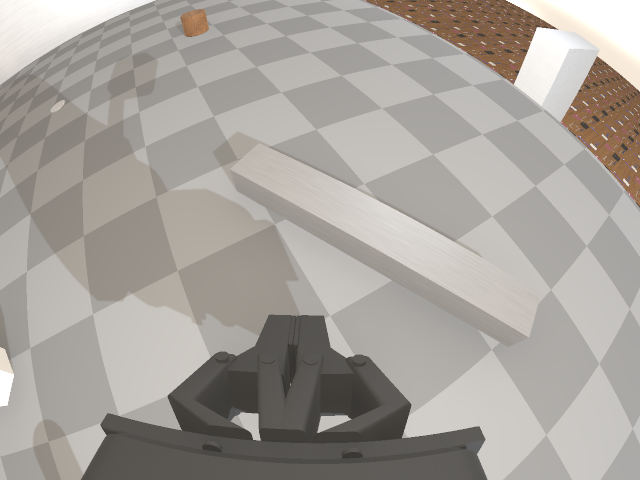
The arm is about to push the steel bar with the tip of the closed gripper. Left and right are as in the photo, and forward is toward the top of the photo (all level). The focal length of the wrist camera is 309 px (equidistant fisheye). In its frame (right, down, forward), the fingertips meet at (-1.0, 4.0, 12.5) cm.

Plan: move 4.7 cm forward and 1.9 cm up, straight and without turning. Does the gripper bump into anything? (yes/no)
no
